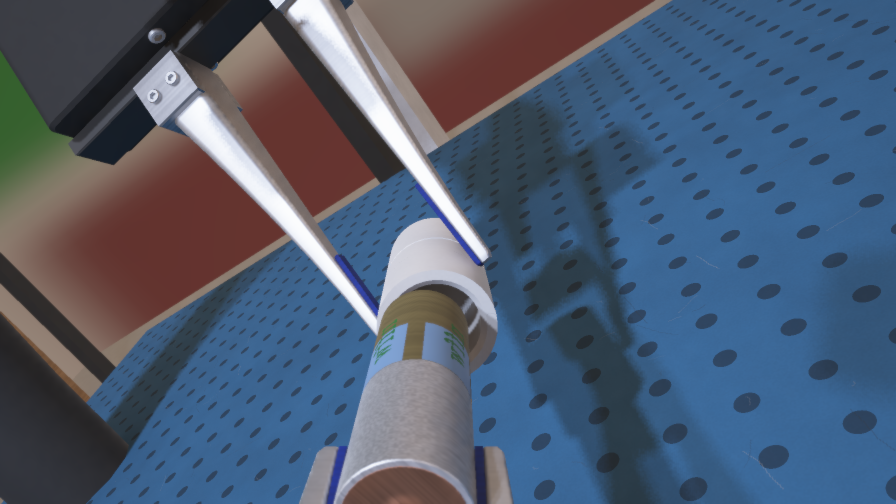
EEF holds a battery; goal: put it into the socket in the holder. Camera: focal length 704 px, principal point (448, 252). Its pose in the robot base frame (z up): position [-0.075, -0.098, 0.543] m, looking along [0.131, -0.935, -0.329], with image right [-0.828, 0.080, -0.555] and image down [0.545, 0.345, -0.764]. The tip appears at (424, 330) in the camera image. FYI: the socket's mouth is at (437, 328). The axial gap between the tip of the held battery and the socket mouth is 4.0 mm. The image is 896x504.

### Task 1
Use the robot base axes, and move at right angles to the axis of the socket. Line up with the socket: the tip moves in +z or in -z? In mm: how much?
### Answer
-z, 2 mm
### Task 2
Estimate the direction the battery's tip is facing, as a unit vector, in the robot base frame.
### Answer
[-0.04, -0.99, -0.10]
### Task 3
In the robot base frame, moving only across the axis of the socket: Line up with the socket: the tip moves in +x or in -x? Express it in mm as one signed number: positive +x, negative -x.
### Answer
-2
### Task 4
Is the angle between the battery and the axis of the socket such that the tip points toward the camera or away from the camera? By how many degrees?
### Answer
toward, 1°
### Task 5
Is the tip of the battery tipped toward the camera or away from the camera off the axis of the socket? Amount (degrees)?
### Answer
toward, 1°
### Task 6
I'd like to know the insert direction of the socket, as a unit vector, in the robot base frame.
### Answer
[0.00, -0.99, -0.10]
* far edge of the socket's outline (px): (436, 369)
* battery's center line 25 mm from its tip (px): (419, 379)
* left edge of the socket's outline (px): (392, 327)
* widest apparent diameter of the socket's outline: 89 px
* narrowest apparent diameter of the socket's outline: 83 px
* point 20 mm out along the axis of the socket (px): (437, 362)
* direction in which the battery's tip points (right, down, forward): [0.01, -0.29, 0.96]
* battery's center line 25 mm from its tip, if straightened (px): (422, 376)
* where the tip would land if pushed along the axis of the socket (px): (424, 324)
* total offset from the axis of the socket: 3 mm
